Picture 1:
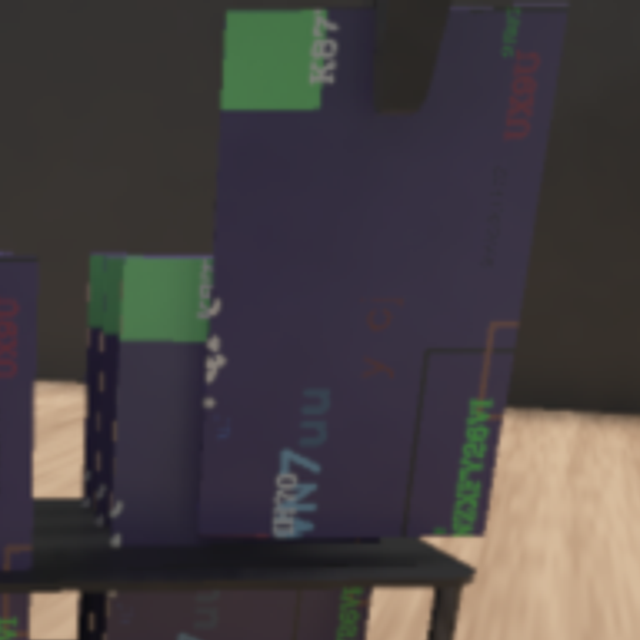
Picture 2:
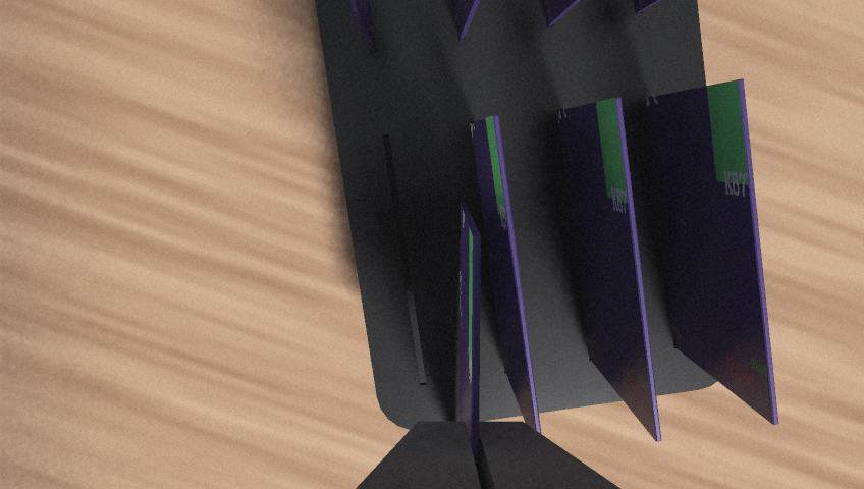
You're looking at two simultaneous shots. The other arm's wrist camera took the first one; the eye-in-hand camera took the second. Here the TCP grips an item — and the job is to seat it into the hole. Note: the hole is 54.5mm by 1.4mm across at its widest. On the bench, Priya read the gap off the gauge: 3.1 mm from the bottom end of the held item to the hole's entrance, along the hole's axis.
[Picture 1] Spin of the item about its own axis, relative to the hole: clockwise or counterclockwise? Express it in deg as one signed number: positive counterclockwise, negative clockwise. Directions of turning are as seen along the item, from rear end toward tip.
-8
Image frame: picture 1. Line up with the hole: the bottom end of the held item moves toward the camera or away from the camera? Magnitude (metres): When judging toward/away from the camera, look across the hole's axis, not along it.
0.015 m toward
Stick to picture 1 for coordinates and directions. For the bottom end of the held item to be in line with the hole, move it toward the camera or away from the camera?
toward
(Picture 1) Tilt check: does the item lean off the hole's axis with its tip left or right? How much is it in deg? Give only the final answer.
1° right
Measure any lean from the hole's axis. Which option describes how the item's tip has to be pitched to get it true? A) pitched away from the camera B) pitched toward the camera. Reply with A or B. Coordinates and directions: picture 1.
B
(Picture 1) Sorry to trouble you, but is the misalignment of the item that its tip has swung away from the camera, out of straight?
Yes
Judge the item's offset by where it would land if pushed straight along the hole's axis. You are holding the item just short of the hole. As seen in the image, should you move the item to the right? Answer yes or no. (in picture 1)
No
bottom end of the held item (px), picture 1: (340, 536)
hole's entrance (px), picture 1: (273, 566)
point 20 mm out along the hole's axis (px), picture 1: (285, 454)
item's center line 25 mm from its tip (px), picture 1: (354, 401)
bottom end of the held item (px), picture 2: (461, 329)
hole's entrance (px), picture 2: (404, 261)
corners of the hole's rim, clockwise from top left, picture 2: (383, 139), (389, 138), (425, 380), (419, 381)
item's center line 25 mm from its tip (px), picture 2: (464, 355)
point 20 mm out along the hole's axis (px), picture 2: (403, 276)
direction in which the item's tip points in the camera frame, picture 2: [0.02, -0.09, 1.00]
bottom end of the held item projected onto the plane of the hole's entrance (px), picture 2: (461, 326)
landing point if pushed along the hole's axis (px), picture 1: (338, 552)
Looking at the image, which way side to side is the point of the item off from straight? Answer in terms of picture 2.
Right
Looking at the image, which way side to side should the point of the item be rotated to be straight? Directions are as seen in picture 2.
Left
